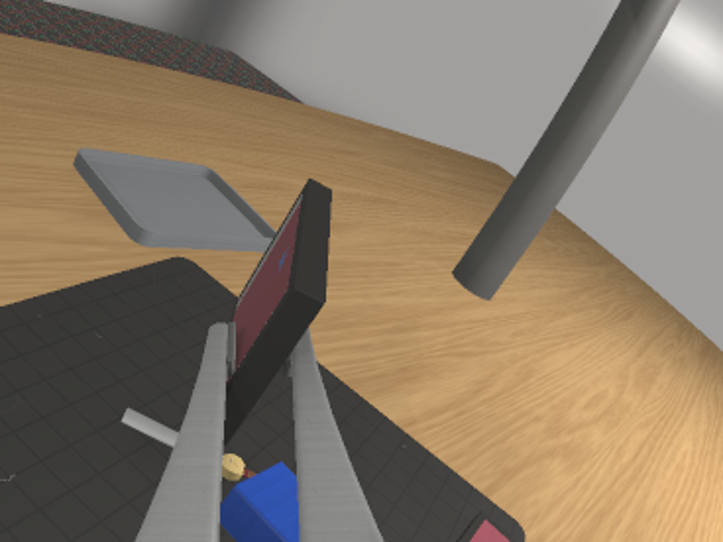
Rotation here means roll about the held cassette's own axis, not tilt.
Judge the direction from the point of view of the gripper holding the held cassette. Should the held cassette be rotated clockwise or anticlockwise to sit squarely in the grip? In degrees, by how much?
Anticlockwise, 26.8°
